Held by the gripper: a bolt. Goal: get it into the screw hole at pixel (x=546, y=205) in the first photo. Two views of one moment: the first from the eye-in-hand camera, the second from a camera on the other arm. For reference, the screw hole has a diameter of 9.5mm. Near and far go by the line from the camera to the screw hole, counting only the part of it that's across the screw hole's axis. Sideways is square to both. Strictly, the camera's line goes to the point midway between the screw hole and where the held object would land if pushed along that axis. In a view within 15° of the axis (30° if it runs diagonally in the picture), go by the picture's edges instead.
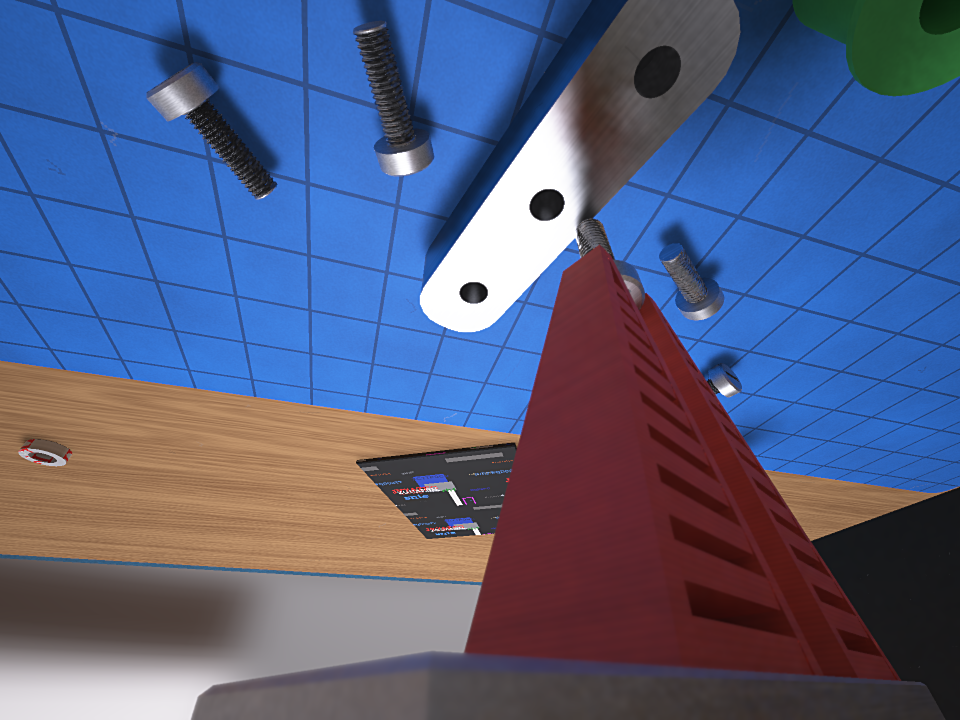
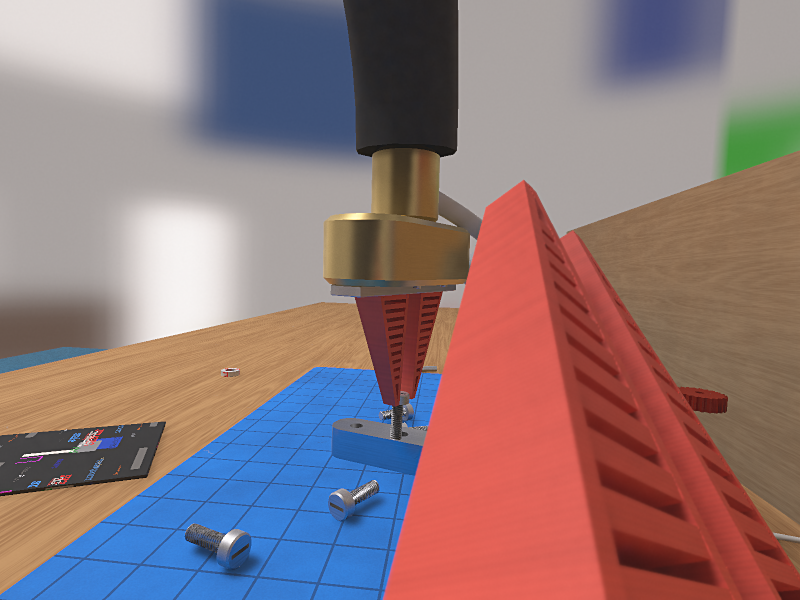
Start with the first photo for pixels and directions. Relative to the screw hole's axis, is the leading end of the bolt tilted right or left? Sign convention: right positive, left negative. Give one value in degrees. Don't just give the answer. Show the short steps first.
Leading end at (589, 231)
10 mm back along its center line: (595, 251)
If it were straight, that would be at (596, 252)
The difference has a component of 0.7 px left
At about 4.08 px/mm, that's 0.7 / 4.08 = 0.2 mm
Its back end leans asin(0.2 / 10) = 1° that way, so its leading end points right
So: 1

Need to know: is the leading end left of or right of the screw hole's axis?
right

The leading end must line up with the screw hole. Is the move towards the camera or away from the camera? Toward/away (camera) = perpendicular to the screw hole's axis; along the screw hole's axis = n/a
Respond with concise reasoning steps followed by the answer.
The first photo: leading end at (589, 231), screw hole at (546, 205)
The second photo: leading end at (395, 438), screw hole at (401, 434)
Let g be the gap along the axis, d the offset away from the first photo's camera, and s the offset to the right in the first photo
s ≈ 8.8 mm
In the first photo it looks 9.6 mm out along the axis: 0.51 g + 0.86 d - 0.06 s = 9.6
In the second photo it looks -2.9 mm out along the axis: 0.94 g - 0.2 d - 0.29 s = -2.9
Solving: g = 1.9 mm, d = 10.7 mm
So: towards

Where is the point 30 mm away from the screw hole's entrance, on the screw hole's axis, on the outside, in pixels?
(562, 277)

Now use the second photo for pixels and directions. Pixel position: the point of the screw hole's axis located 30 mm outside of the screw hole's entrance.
(403, 392)

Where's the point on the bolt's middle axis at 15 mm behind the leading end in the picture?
(397, 416)

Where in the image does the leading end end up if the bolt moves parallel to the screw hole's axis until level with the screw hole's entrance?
(395, 441)

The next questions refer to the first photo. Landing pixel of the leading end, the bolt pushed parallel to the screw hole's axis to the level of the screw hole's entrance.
(587, 227)
